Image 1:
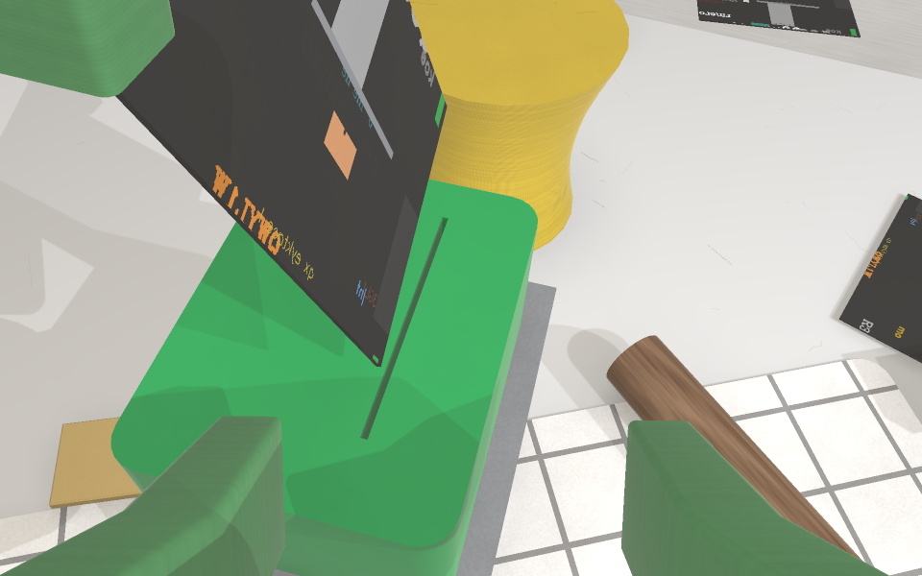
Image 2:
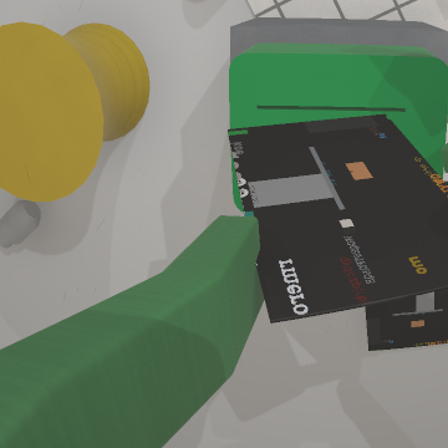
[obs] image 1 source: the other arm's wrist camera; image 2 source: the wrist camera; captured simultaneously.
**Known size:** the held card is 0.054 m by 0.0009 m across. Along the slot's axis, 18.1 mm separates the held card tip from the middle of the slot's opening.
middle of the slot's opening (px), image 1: x=408, y=316
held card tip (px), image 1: x=414, y=227
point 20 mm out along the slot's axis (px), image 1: x=406, y=251
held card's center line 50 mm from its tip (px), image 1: x=310, y=37
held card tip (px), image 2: x=308, y=122
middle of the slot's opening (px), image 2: x=331, y=108
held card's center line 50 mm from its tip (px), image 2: x=352, y=202
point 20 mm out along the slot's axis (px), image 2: x=330, y=121
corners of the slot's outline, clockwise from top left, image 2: x=259, y=105, x=403, y=108, x=402, y=111, x=259, y=109
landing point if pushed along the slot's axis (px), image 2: x=311, y=110
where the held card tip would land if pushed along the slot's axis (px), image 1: x=415, y=287

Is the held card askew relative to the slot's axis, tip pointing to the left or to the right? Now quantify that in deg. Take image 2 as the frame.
left, 14.9°

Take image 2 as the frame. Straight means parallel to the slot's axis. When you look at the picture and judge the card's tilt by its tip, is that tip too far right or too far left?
The tip is too far left.

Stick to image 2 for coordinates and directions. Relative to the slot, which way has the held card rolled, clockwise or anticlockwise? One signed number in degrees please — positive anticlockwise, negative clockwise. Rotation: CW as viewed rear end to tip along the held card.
1.5

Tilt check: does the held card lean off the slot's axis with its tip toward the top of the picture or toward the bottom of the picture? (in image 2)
up

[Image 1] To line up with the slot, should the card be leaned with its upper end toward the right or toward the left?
Its upper end should be leaned toward the right.
